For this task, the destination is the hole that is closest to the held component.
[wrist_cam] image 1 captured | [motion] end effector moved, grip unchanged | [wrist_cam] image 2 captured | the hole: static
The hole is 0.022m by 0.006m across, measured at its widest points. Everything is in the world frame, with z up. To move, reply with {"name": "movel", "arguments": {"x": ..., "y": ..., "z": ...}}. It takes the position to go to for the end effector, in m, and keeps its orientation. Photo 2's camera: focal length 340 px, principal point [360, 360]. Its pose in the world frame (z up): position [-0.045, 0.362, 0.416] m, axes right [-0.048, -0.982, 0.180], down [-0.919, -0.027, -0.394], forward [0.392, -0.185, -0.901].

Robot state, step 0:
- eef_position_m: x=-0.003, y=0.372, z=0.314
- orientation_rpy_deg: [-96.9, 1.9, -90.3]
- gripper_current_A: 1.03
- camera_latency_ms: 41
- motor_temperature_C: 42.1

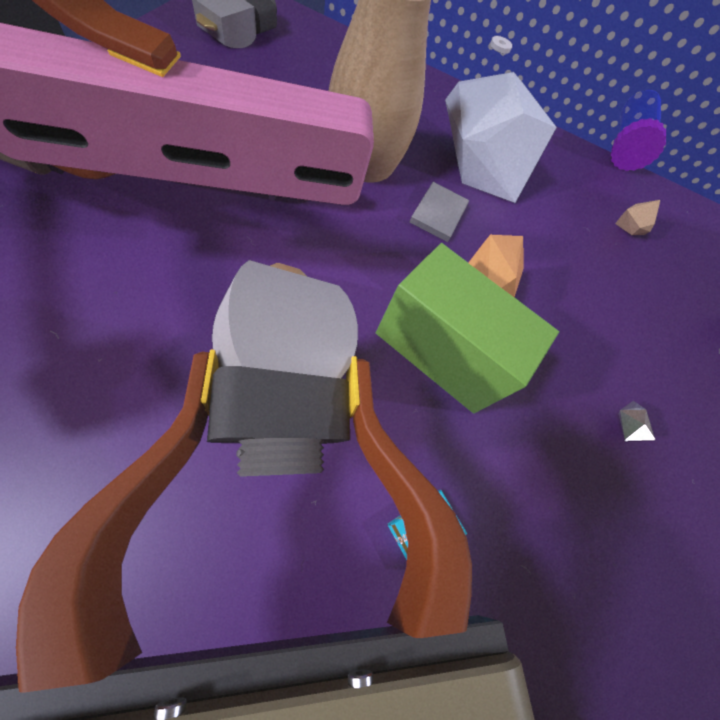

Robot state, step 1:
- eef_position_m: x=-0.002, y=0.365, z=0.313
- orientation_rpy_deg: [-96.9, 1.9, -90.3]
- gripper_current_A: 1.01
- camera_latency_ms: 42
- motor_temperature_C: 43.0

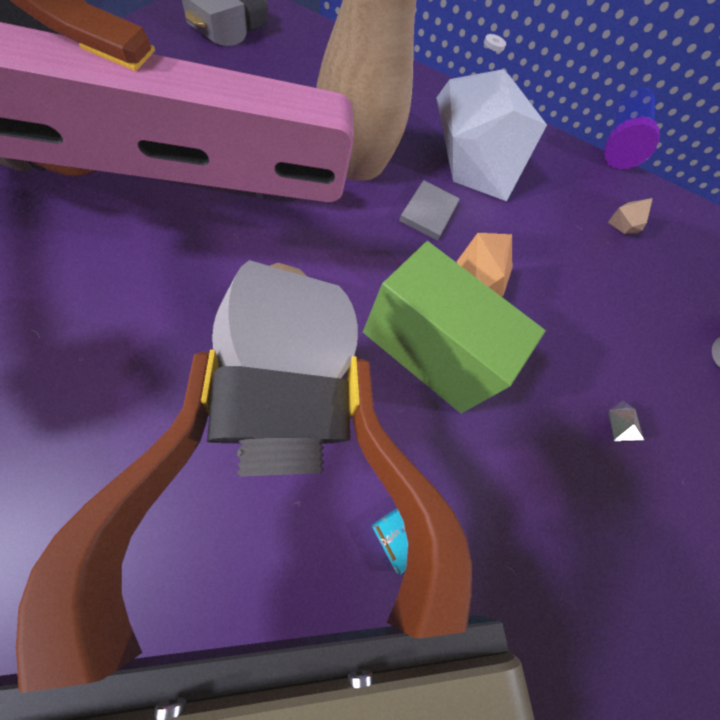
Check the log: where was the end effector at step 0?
x=-0.003, y=0.372, z=0.314
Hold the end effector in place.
{"name": "movel", "arguments": {"x": -0.002, "y": 0.365, "z": 0.313}}
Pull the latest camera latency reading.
42 ms
